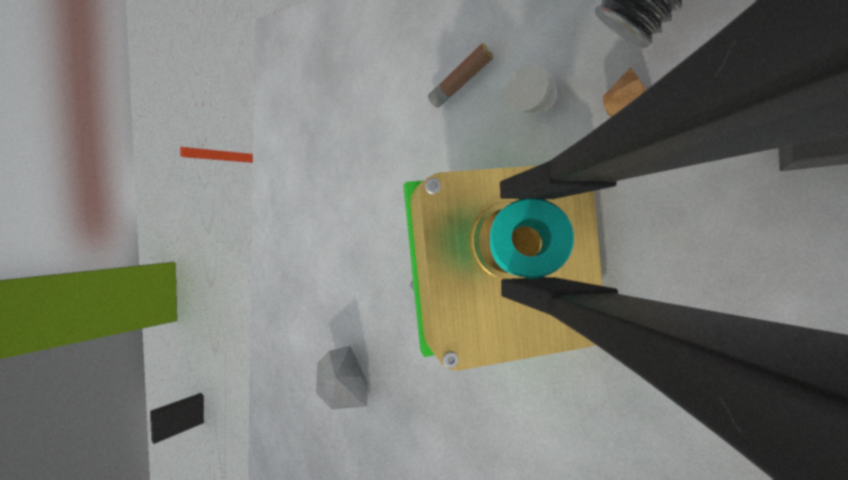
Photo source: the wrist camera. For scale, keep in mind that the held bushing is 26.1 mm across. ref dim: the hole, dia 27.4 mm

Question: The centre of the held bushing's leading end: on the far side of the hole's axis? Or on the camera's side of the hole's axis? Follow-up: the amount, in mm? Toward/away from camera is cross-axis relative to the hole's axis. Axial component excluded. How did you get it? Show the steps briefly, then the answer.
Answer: Leading end at [524, 242], hole at [510, 240]
Gap along the axis ≈ 13.2 mm
Pushed straight in, it lands at [509, 242]
Its miss has a component of 0.4 px towards the camera
Scale that way ≈ 2.25 px/mm
Offset = 0.4 / 2.25 = 0.2 mm
So: 0.2 mm to the camera's side
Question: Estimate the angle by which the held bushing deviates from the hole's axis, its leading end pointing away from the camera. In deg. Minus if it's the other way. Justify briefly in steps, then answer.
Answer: Leading end at [524, 242]
20 mm back along its center line: [530, 238]
If it were straight, that would be at [553, 243]
The difference has a component of 20.6 px towards the camera
At about 2.83 px/mm, that's 20.6 / 2.83 = 7.3 mm
Its back end leans asin(7.3 / 20) = 21° that way, so its leading end points away from the camera
So: 21
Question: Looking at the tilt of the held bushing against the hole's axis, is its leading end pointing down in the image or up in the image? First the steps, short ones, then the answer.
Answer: Leading end at [524, 242]
20 mm back along its center line: [530, 238]
If it were straight, that would be at [553, 243]
The difference has a component of 4.9 px up in the image
At about 3.08 px/mm, that's 4.9 / 3.08 = 1.6 mm
Its back end leans asin(1.6 / 20) = 5° that way, so its leading end points down in the image
So: Down
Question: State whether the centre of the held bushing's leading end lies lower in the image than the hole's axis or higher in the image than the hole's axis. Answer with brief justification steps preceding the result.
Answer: Leading end at [524, 242], hole at [510, 240]
Gap along the axis ≈ 13.2 mm
Pushed straight in, it lands at [509, 242]
Its miss has a component of 2.2 px down in the image
Scale that way ≈ 2.4 px/mm
Offset = 2.2 / 2.4 = 0.9 mm
So: Lower
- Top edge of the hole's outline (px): [510, 207]
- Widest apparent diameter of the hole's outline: 66 px
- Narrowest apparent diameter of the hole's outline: 61 px
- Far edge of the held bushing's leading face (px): [560, 241]
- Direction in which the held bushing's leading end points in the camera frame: [0.18, 0.08, 0.98]
